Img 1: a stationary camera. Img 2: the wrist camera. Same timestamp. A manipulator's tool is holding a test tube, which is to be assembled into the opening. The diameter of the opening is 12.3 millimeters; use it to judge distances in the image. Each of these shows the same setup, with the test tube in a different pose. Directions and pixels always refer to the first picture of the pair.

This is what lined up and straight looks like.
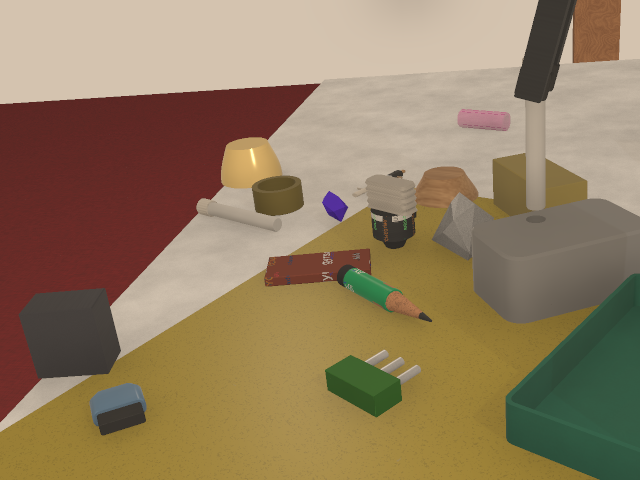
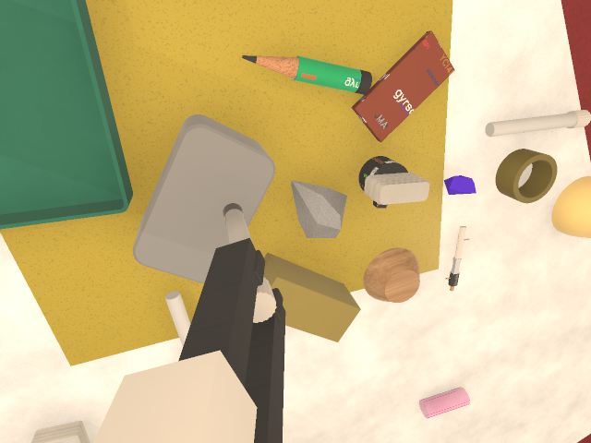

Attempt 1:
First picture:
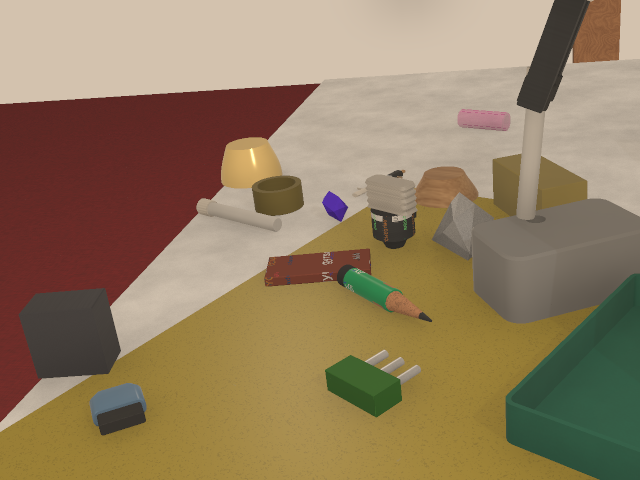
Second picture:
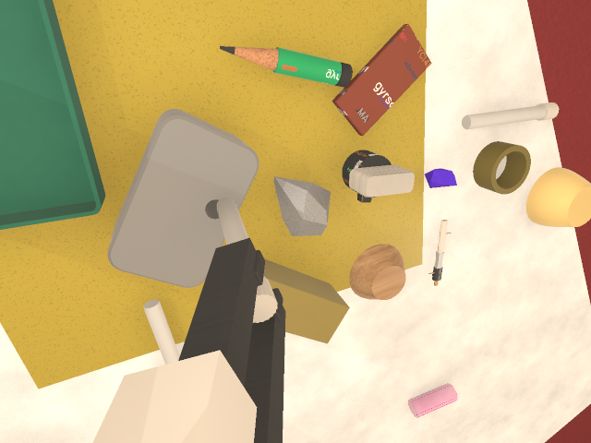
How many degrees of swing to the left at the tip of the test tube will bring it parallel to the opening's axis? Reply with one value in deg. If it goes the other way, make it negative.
-5.4
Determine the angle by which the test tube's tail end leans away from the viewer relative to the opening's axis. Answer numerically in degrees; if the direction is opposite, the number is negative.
5.4
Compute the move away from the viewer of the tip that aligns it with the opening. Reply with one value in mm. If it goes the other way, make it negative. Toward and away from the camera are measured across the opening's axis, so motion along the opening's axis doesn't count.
-1.4
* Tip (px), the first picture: (525, 217)
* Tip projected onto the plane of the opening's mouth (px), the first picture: (525, 218)

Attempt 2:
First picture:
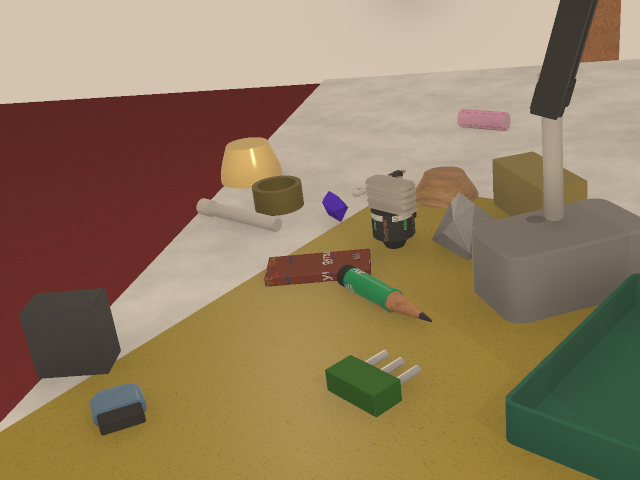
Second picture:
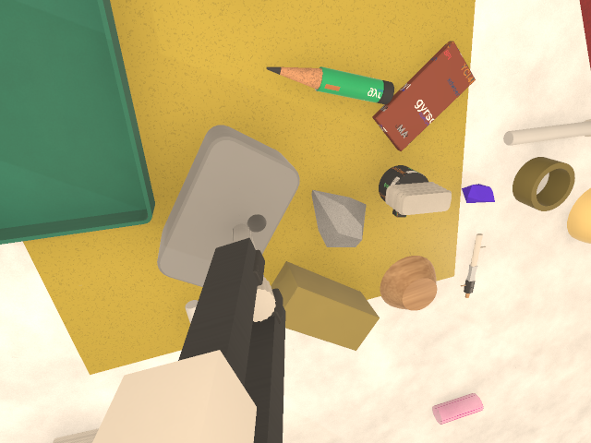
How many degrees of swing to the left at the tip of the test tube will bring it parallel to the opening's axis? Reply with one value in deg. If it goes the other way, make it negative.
1.5
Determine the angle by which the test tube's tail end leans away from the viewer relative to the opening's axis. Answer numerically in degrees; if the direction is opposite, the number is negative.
-7.3
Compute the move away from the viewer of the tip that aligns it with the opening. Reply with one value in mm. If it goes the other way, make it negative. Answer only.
1.8
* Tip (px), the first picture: (554, 216)
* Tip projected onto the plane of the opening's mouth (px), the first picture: (554, 220)

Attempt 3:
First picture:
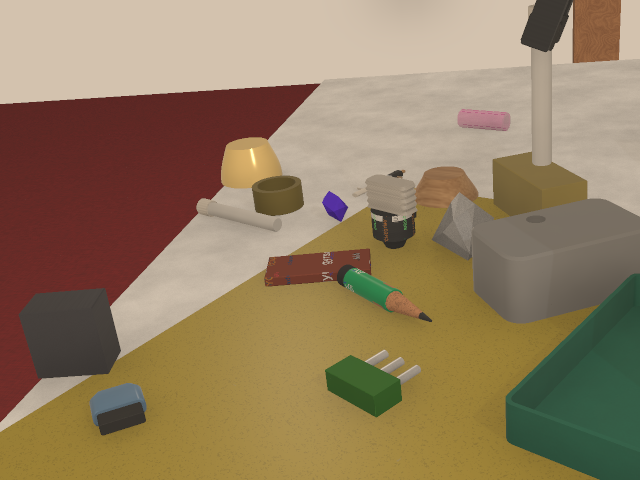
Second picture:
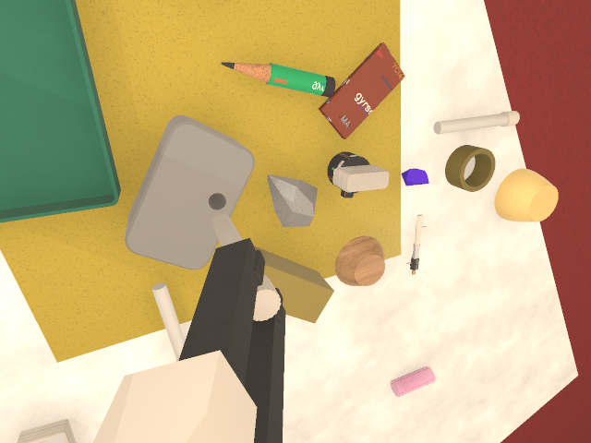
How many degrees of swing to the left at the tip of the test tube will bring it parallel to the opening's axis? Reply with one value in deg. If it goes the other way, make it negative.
0.1
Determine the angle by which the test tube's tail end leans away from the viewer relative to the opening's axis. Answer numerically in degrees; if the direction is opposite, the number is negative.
0.2
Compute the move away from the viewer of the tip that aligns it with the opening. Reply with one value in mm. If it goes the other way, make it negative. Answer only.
0.6
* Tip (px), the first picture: (541, 163)
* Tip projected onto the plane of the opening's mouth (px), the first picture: (541, 219)

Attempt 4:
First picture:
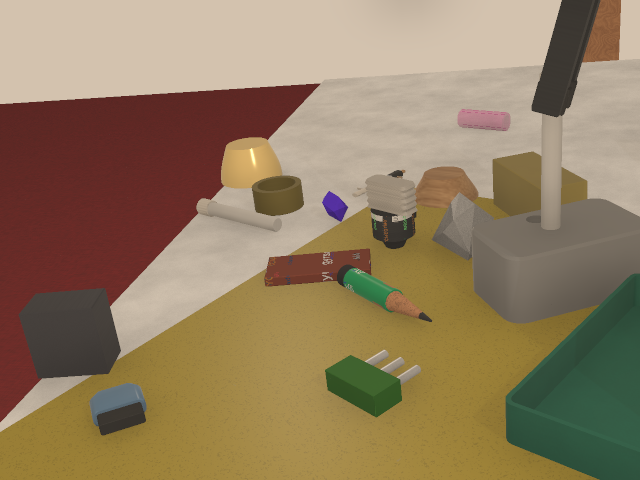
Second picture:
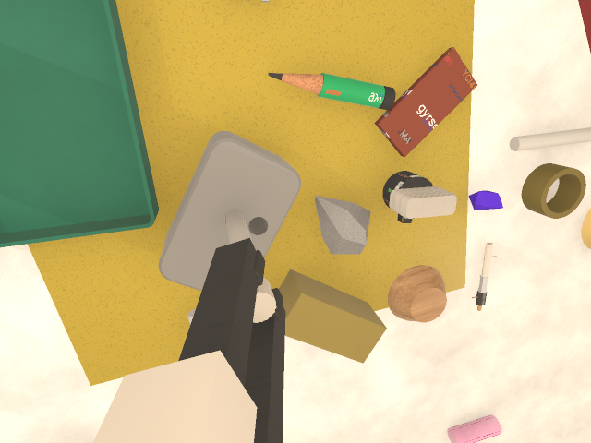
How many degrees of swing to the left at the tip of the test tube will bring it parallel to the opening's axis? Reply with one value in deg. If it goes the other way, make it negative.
-0.6
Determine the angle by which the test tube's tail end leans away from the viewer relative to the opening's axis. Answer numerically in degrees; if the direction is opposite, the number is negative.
4.3
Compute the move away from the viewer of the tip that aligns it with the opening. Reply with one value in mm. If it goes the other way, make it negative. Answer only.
13.9
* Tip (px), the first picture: (550, 227)
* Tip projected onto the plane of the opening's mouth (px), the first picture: (550, 228)
